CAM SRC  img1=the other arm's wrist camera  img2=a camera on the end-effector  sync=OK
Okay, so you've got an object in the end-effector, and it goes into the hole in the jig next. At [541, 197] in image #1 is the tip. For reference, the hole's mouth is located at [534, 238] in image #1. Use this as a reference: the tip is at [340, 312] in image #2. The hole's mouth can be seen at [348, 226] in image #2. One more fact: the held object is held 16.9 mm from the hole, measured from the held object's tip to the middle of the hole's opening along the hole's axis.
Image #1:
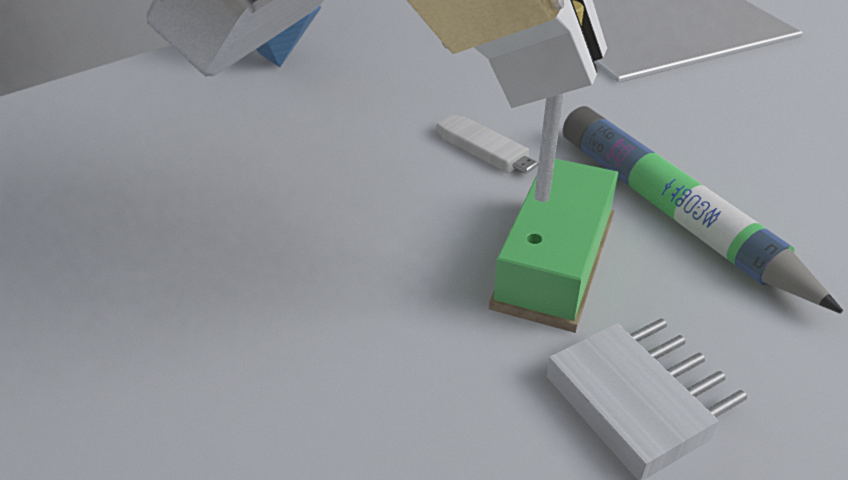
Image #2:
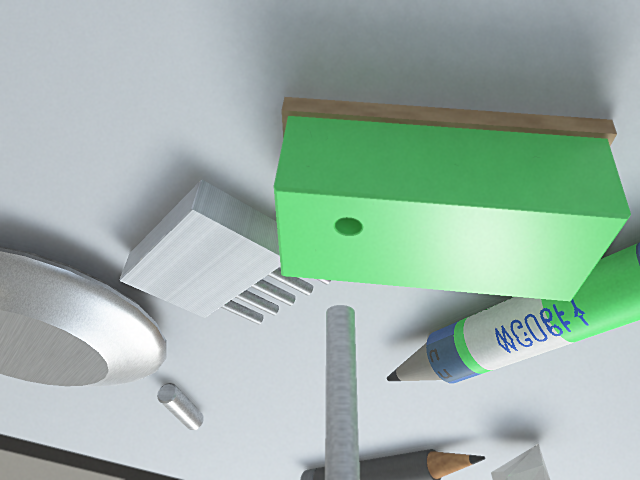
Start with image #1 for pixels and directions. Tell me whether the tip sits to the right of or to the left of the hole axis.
Right
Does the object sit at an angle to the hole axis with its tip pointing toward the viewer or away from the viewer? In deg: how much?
5 deg toward
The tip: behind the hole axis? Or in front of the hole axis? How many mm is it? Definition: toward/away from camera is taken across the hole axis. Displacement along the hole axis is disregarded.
0.2 mm in front
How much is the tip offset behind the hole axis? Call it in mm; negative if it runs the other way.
-0.2
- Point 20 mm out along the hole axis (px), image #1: [539, 188]
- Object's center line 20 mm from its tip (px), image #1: [549, 139]
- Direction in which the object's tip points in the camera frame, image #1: [-0.01, 0.80, 0.60]
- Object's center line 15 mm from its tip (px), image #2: [341, 403]
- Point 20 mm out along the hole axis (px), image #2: [339, 326]
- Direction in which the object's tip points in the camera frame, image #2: [0.01, -0.79, 0.61]
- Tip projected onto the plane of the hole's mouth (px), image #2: [347, 230]
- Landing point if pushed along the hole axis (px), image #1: [537, 239]
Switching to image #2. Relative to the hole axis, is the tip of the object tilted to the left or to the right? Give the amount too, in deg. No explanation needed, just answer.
5 deg left
